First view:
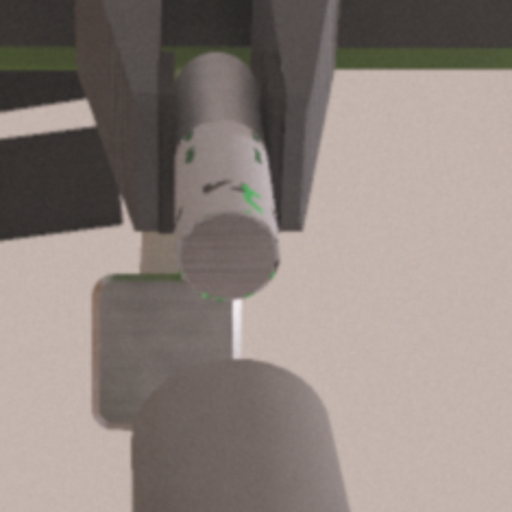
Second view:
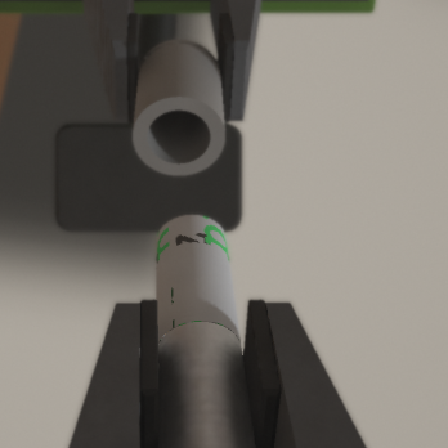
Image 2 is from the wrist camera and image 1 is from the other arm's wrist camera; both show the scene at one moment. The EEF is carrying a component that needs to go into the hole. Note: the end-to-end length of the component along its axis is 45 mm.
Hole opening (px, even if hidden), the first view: (231, 441)
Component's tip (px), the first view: (228, 258)
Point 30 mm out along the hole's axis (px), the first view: (208, 253)
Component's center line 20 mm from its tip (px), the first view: (221, 171)
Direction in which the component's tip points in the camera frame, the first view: [-0.01, 0.51, -0.86]
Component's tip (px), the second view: (191, 242)
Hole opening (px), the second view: (178, 137)
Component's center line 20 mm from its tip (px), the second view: (198, 339)
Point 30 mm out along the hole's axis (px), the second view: (177, 246)
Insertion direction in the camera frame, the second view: [0.04, -0.57, 0.82]
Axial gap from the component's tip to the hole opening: 28.8 mm
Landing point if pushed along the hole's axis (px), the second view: (189, 138)
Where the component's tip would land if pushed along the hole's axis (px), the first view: (254, 439)
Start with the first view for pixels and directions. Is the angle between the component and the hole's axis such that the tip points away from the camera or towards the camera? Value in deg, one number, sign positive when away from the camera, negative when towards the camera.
-2
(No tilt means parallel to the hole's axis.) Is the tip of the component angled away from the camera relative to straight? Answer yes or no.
no
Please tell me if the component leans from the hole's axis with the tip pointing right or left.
Left
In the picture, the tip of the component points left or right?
left
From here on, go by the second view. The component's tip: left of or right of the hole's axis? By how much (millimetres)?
Right, 1.9 mm
